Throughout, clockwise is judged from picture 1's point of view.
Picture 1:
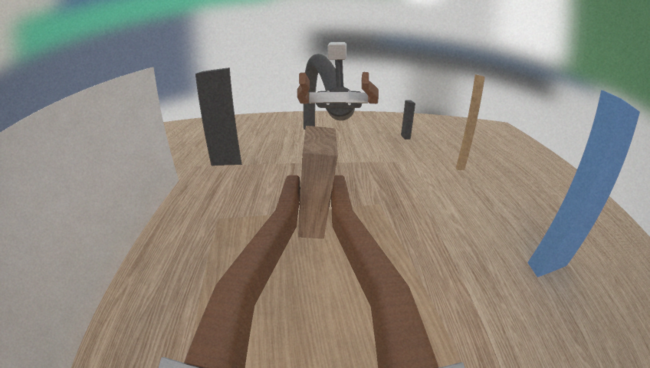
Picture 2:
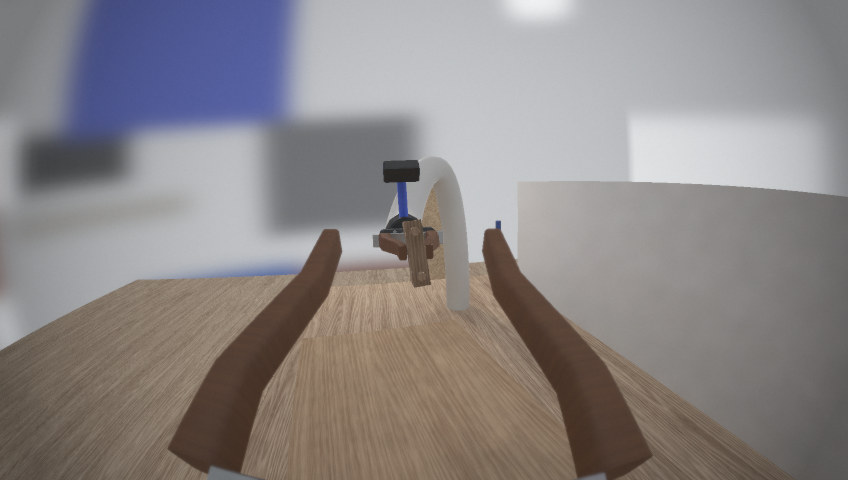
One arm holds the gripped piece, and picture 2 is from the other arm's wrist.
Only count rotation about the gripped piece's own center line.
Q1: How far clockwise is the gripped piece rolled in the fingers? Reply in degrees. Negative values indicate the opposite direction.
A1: 5.8
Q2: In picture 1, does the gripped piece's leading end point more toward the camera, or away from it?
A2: Away
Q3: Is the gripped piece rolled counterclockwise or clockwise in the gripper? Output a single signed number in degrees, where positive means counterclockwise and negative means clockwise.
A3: -5.8
